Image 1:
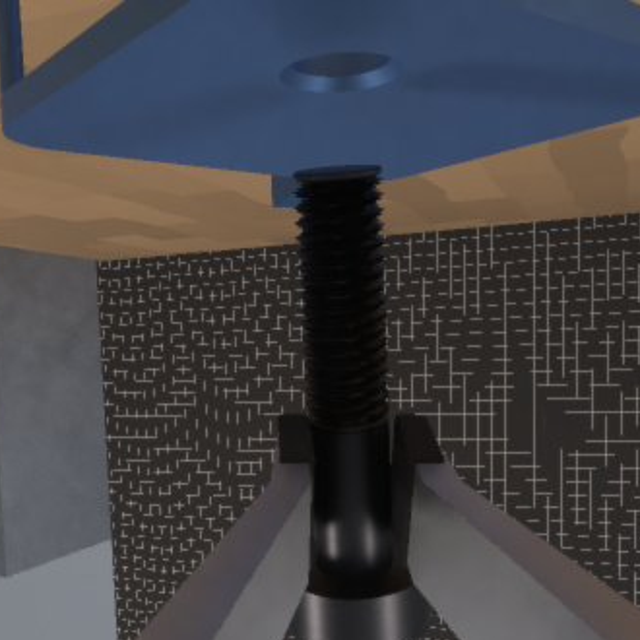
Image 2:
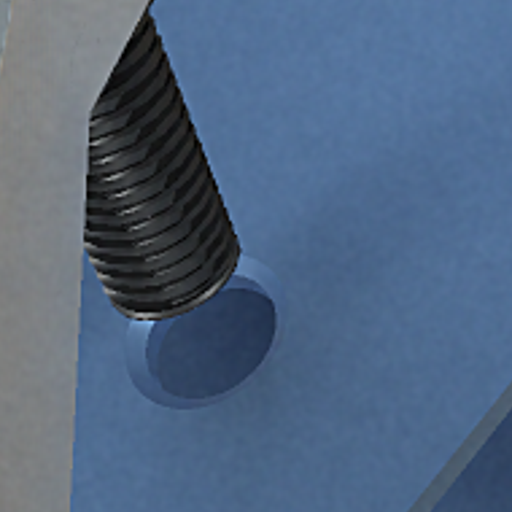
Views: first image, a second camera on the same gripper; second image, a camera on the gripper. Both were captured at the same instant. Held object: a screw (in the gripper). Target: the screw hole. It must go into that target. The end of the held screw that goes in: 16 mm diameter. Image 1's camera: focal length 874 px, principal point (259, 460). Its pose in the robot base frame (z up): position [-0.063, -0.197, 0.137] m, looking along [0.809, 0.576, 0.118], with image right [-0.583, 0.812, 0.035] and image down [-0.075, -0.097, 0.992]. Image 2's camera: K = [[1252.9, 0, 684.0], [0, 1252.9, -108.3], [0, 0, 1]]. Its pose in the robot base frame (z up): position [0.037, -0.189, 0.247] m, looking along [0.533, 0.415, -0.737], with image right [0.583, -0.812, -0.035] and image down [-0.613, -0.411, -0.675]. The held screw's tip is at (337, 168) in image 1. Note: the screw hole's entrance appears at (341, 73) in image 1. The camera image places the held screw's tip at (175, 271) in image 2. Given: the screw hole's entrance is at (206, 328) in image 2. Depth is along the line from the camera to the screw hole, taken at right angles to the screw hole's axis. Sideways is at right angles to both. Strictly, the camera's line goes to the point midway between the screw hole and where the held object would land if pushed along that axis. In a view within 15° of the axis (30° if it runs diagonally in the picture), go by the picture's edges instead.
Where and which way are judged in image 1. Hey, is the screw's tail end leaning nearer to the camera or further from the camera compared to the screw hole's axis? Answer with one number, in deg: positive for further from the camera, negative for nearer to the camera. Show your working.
If it were straight, the screw would be seen about 79° from end-on
It's seen about 94° from end-on
Its tail end leans 94 - 79 = 15° further from the camera, so its tip points nearer to the camera
So: 15

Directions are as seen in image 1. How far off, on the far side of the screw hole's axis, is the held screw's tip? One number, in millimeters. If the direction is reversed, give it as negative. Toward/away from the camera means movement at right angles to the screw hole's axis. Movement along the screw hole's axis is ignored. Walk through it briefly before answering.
Image 1: tip at (337, 168), screw hole at (341, 73)
Image 2: tip at (175, 271), screw hole at (206, 328)
Let g be the gap along the axis, d the offset away from image 1's camera, and s the offset to the right in image 1
s ≈ -1.1 mm
In image 1 it looks 14.8 mm out along the axis: 0.96 g + 0.29 d = 14.8
In image 2 it looks 1.0 mm across the axis (right is positive): 0.63 d - 0.77 s = 1.0
Solving: g = 15.3 mm, d = 0.2 mm
So: 0.2

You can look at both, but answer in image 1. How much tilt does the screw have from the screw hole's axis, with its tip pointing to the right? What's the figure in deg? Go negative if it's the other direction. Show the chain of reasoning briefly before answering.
Tip at (337, 168)
50 mm back along its center line: (349, 441)
If it were straight, that would be at (344, 459)
The difference has a component of 5.4 px to the right
At about 5.43 px/mm, that's 5.4 / 5.43 = 1.0 mm
Its tail end leans asin(1.0 / 50) = 1° that way, so its tip points to the left
So: -1
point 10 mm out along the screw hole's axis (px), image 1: (342, 135)
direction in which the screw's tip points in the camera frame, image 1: [-0.08, -0.92, -0.37]
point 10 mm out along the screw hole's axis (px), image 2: (181, 294)
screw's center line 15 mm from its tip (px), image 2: (137, 182)
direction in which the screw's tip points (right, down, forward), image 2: [0.08, 0.84, 0.53]
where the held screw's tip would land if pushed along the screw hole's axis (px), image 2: (215, 324)
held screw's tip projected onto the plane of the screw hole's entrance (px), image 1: (334, 74)

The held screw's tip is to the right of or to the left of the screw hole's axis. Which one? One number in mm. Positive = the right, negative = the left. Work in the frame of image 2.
1.0

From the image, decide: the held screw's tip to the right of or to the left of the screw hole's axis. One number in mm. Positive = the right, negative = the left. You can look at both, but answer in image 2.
1.0
